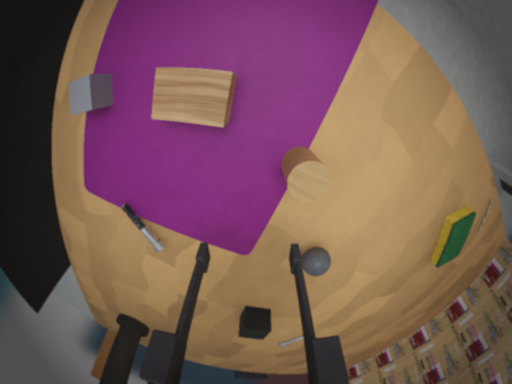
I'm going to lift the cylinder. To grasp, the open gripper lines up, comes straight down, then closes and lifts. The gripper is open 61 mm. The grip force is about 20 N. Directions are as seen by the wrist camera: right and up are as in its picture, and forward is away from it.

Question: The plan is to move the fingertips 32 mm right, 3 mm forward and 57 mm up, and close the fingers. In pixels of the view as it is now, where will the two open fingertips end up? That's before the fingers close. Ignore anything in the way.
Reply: [250, 175] and [329, 176]

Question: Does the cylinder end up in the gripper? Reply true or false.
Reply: true

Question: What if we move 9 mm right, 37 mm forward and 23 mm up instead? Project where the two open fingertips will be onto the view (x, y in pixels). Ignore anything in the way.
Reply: [227, 215] and [293, 215]

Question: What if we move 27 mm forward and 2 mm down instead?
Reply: [216, 243] and [284, 244]

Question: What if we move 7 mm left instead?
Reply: [200, 249] and [280, 251]

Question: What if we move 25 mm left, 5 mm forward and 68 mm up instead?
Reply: [180, 162] and [256, 161]
